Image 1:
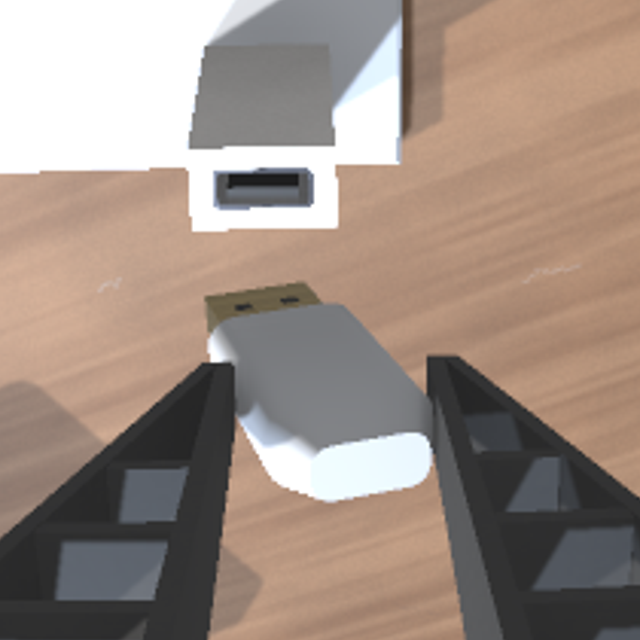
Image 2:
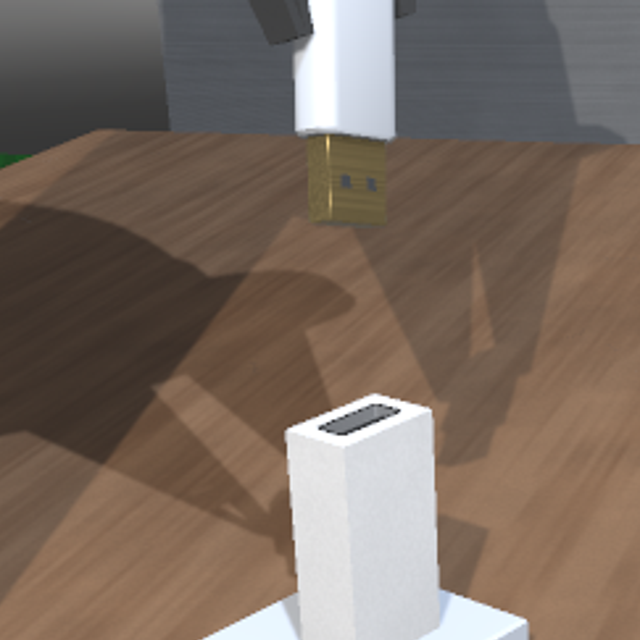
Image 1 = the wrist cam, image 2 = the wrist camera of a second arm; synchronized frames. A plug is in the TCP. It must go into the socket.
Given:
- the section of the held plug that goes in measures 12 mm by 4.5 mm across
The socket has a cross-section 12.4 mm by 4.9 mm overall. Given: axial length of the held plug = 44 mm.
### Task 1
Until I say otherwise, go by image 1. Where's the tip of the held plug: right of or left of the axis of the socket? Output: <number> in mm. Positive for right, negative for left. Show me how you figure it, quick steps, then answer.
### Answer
Tip at (256, 306), socket at (262, 188)
Gap along the axis ≈ 29.9 mm
Pushed straight in, it lands at (262, 188)
Its miss has a component of 0.1 px left
Scale that way ≈ 7.45 px/mm
Offset = 0.1 / 7.45 = 0.0 mm
Answer: 0.0
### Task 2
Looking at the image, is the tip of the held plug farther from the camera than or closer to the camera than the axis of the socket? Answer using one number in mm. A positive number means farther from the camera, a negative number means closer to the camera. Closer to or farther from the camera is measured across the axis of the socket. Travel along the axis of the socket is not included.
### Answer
0.0
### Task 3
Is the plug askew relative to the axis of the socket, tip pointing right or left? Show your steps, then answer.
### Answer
Tip at (256, 306)
30 mm back along its center line: (328, 406)
If it were straight, that would be at (247, 469)
The difference has a component of 76.5 px right
At about 10.36 px/mm, that's 76.5 / 10.36 = 7.4 mm
Its back end leans asin(7.4 / 30) = 14° that way, so its tip points left
Answer: left
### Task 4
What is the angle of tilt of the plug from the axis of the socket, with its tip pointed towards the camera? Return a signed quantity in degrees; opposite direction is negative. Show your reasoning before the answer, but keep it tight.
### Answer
Tip at (256, 306)
30 mm back along its center line: (328, 406)
If it were straight, that would be at (247, 469)
The difference has a component of 56.0 px closer to the camera
At about 8.24 px/mm, that's 56.0 / 8.24 = 6.8 mm
Its back end leans asin(6.8 / 30) = 13° that way, so its tip points farther from the camera
Answer: -13
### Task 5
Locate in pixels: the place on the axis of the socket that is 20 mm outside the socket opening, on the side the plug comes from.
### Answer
(258, 263)
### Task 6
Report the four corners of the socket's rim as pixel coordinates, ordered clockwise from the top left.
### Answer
(215, 173), (308, 171), (309, 204), (217, 205)
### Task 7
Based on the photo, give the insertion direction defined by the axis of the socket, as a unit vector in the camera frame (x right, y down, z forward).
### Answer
[0.07, -0.55, 0.83]
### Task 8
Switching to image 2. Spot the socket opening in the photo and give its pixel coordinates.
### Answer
(359, 419)
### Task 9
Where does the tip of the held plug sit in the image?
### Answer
(348, 224)
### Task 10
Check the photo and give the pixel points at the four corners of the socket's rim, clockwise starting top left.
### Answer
(319, 427), (375, 404), (398, 411), (342, 434)
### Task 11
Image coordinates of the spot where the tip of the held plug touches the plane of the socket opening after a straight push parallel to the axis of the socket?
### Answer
(359, 419)
